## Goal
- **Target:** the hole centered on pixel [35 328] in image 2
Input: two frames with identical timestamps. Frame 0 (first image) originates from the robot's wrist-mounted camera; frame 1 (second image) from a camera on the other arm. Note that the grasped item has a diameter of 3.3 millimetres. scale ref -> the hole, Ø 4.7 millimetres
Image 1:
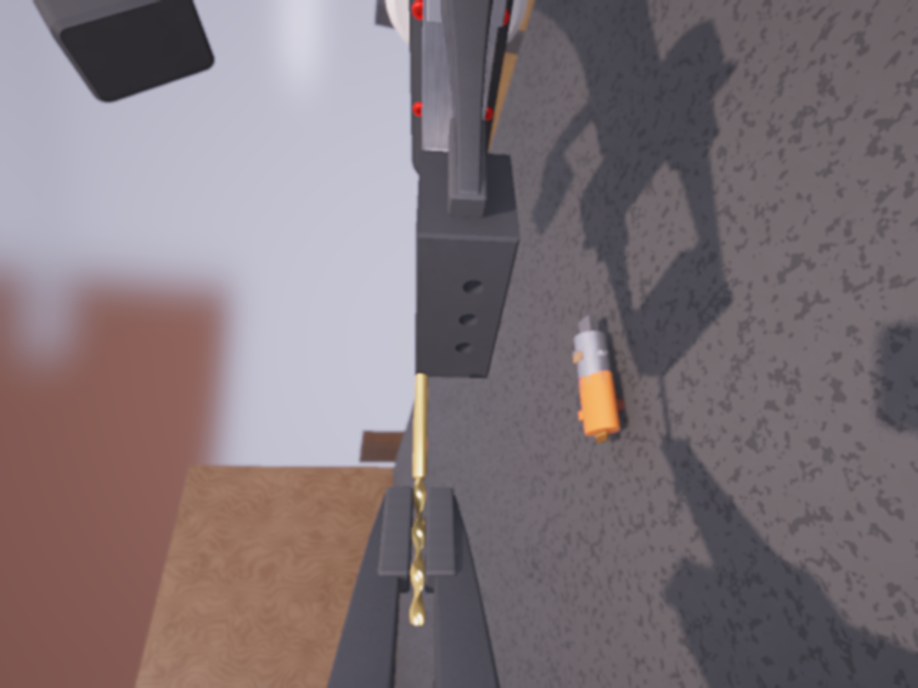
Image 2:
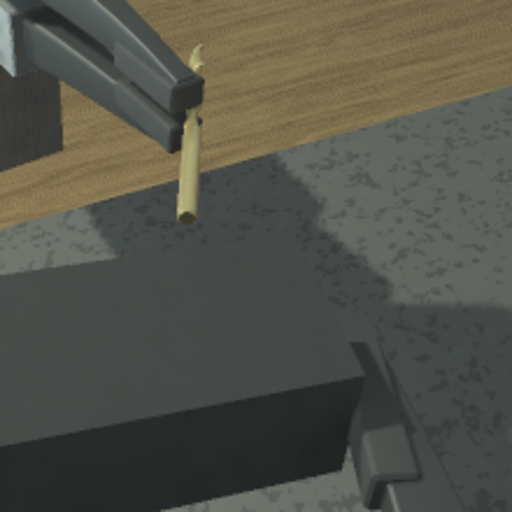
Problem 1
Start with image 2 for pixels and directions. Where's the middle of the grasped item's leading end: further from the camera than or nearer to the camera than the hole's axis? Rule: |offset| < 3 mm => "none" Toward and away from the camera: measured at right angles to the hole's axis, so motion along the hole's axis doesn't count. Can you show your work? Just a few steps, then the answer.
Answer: Image 2: leading end at (186, 218), hole at (35, 328)
Image 1: leading end at (421, 375), hole at (473, 287)
Let g be the gap along the axis, d the offset away from image 2's camera, and s the offset to the right in image 2
s ≈ 26.0 mm
In image 2 it looks 12.8 mm out along the axis: 0.75 g - 0.66 d + 0.09 s = 12.8
In image 1 it looks -13.7 mm across the axis (right is positive): 0.96 d - 0.27 s = -13.7
Solving: g = 7.8 mm, d = -7.0 mm
So: Nearer
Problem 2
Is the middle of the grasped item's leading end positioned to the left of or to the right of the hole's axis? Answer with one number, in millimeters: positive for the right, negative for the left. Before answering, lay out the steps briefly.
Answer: Leading end at (186, 218), hole at (35, 328)
Gap along the axis ≈ 7.9 mm
Pushed straight in, it lands at (199, 252)
Its miss has a component of 176.4 px to the right
Scale that way ≈ 6.78 px/mm
Offset = 176.4 / 6.78 = 26.0 mm
So: 26.0
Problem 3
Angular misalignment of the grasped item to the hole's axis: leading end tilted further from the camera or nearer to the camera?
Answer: Nearer
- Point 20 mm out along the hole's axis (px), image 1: (476, 364)
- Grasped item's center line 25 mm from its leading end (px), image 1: (419, 479)
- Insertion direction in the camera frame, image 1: [-0.01, -0.82, 0.57]
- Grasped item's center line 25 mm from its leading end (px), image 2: (192, 129)
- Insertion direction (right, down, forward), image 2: [0.26, 0.55, -0.79]
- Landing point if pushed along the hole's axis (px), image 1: (422, 349)
